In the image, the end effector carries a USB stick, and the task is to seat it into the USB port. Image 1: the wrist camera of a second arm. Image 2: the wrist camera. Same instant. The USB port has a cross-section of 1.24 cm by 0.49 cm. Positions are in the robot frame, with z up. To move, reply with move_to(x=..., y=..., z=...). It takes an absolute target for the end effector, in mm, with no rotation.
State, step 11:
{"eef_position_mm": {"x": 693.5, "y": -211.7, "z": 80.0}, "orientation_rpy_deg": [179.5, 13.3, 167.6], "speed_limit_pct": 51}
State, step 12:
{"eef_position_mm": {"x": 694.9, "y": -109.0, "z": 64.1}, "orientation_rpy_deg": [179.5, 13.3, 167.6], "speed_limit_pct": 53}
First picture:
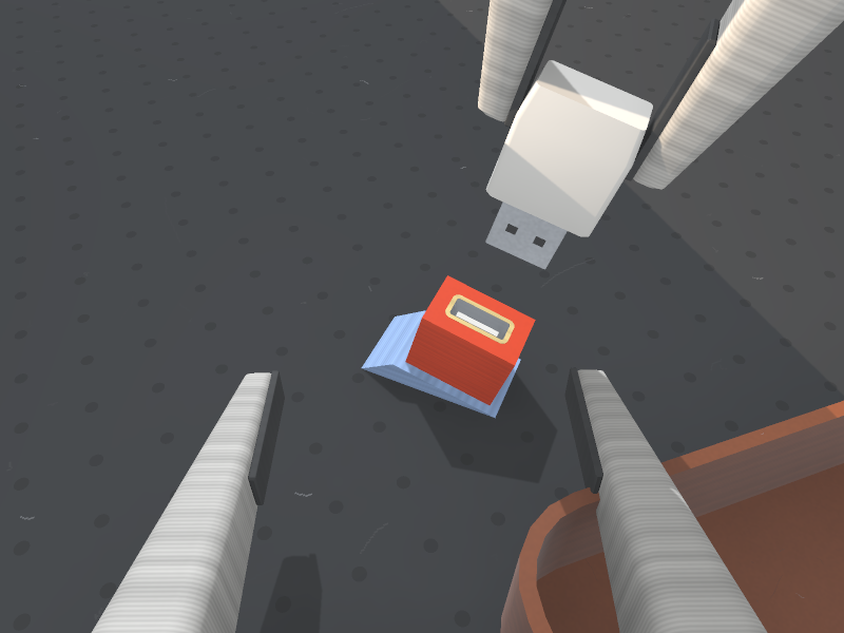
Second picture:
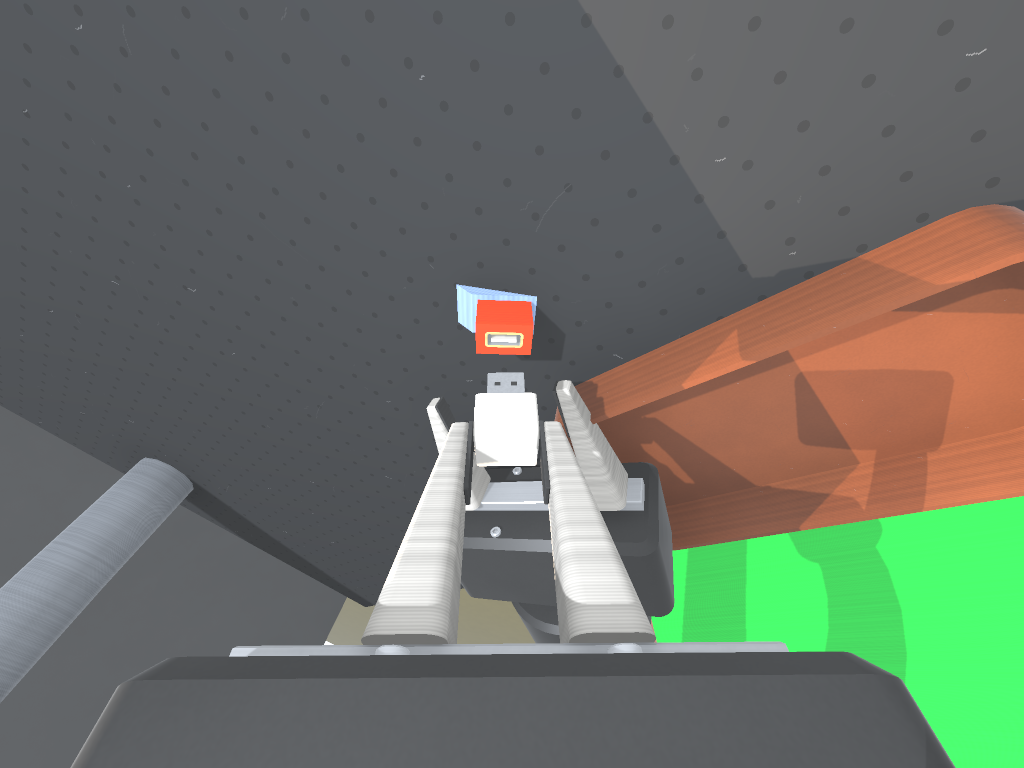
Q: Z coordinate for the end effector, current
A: 64.1
